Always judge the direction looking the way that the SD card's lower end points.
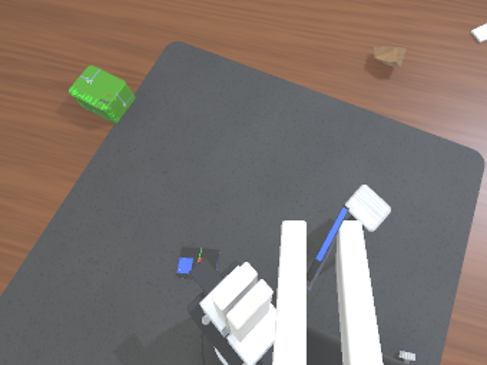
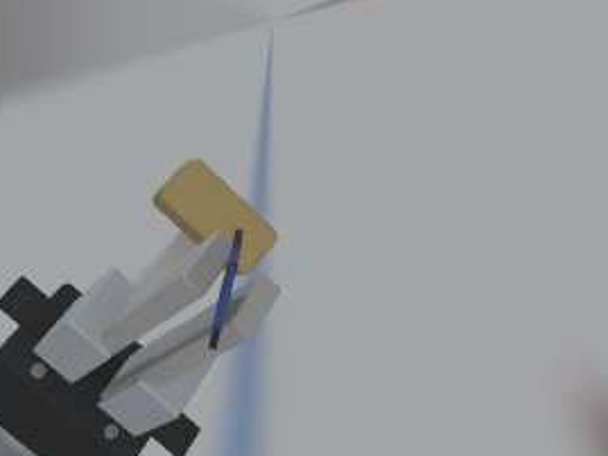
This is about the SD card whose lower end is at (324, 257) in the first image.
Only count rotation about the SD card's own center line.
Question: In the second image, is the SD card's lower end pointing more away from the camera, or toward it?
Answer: Toward
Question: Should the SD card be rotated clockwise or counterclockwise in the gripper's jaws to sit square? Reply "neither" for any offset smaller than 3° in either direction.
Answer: Counterclockwise
